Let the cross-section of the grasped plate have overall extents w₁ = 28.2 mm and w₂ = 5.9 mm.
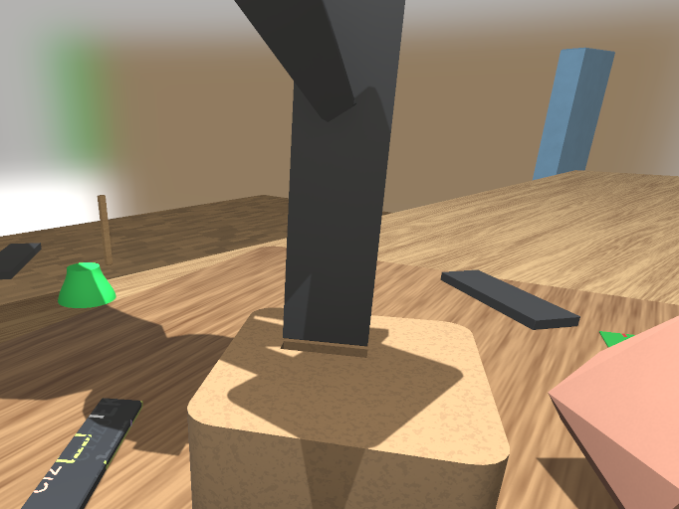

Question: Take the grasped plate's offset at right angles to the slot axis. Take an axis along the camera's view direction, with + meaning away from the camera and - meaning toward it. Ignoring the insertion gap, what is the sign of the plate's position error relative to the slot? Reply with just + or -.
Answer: -
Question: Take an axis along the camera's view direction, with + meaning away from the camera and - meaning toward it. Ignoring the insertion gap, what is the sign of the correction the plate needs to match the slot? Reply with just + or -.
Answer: +
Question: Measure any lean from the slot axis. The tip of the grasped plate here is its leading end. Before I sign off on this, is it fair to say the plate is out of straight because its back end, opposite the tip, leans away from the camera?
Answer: Yes
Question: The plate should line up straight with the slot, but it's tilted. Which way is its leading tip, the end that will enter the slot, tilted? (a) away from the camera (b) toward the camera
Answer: b
